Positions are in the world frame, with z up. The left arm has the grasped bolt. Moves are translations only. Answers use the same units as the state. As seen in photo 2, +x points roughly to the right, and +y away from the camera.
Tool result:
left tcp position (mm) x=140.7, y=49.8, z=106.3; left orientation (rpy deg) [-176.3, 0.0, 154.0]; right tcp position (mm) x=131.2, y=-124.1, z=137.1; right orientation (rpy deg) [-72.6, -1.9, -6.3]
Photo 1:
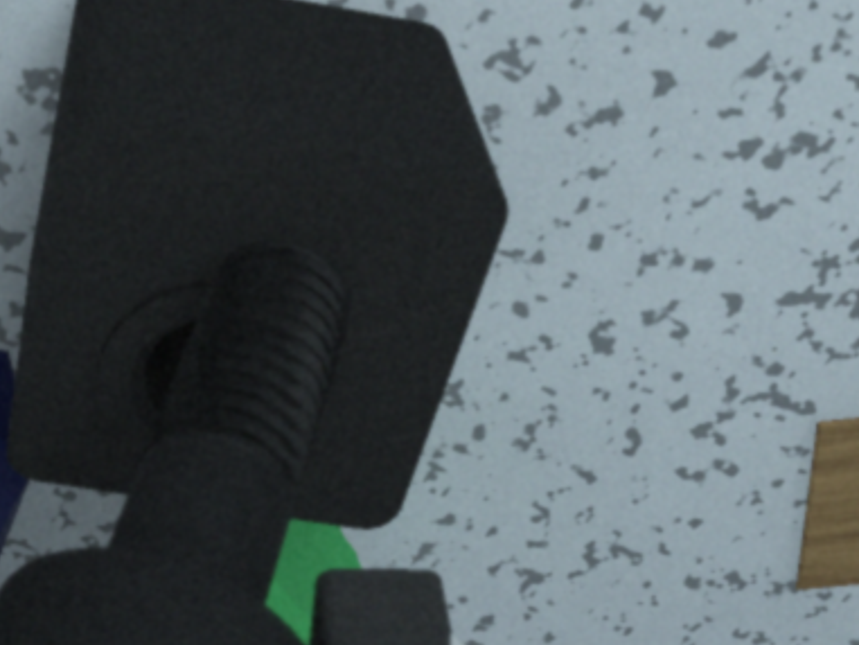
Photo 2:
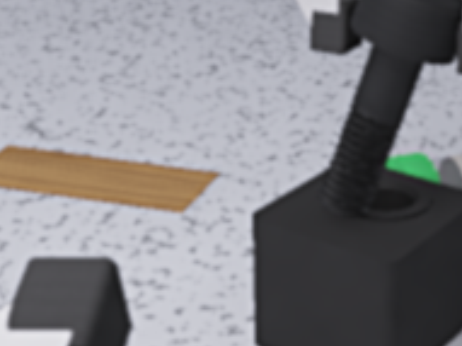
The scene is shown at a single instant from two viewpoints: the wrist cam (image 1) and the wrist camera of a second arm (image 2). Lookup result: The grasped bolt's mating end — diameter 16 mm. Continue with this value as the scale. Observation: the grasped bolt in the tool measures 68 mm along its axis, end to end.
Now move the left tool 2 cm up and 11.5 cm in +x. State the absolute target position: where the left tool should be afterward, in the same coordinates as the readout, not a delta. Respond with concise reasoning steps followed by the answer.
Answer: Now at x=140.7, y=49.8, z=106.3
Move by x=115.0, y=0.0, z=20.0
x: 140.7 + 115.0 = 255.7
y: 49.8 + 0.0 = 49.8
z: 106.3 + 20.0 = 126.3
So: x=255.7, y=49.8, z=126.3
